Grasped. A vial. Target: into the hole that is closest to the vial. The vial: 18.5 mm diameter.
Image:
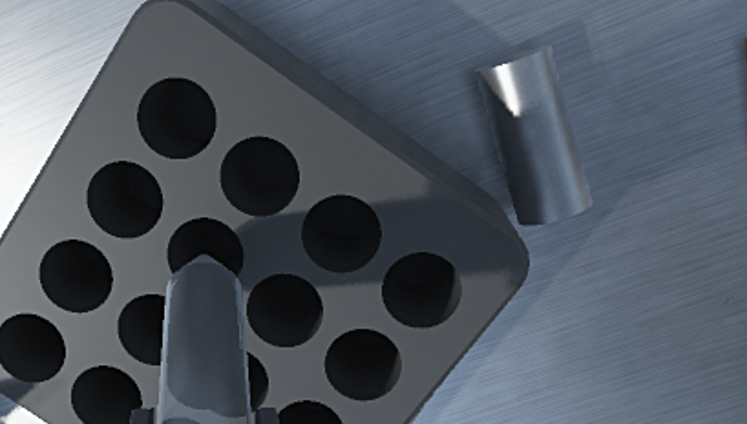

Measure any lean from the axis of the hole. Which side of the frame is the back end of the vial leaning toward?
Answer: Right
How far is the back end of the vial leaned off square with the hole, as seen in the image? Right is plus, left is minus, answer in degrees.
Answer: 9°
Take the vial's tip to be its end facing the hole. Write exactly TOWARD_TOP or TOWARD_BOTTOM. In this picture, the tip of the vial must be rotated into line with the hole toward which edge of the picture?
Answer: TOWARD_BOTTOM
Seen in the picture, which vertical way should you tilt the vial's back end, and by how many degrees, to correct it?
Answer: Up, 14°
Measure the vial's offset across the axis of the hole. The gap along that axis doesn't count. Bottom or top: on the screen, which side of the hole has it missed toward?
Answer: bottom
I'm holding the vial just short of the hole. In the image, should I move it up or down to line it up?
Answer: up
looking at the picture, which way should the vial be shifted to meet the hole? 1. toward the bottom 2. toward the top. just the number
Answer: 2
